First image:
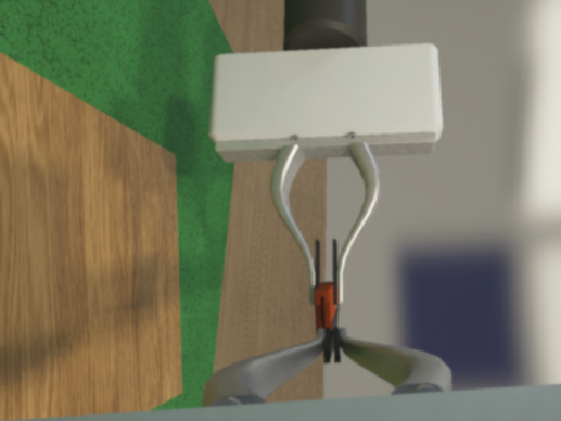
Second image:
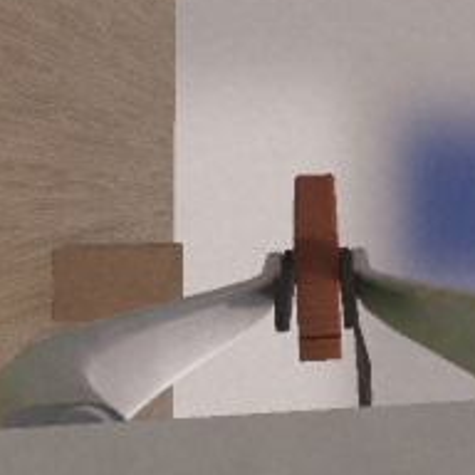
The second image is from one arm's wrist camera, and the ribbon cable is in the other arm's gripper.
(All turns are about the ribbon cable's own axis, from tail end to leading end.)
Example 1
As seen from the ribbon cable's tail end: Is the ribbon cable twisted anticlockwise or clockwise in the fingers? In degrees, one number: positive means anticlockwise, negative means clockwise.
-5.9
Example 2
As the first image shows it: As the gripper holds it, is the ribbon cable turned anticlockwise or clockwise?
clockwise
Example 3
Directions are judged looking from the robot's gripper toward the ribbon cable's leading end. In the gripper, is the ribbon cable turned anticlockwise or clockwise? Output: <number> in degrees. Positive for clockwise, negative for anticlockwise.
5.9
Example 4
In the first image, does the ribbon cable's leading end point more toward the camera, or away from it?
away
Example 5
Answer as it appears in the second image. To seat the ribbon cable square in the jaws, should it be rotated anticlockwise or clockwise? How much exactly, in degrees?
5.9° clockwise
